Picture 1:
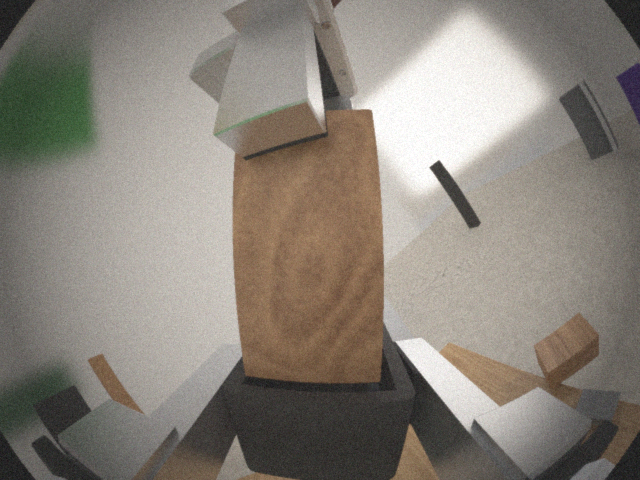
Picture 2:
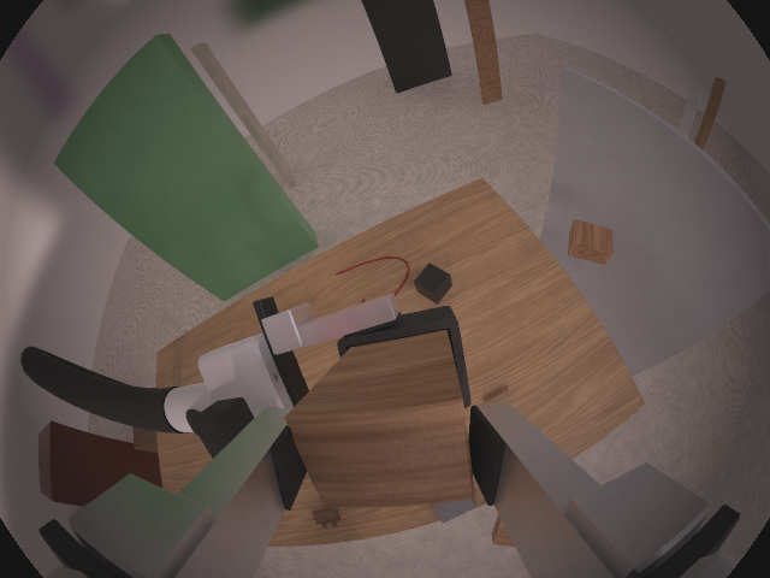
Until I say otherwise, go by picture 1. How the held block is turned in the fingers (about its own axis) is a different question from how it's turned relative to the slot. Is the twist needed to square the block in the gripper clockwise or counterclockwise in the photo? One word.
clockwise
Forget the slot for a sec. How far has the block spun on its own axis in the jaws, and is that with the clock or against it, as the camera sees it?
11.7 degrees against the clock
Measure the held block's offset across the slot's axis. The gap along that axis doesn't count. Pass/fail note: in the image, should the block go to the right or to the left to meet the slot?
To the right
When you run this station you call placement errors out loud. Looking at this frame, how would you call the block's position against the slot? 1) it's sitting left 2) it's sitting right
1
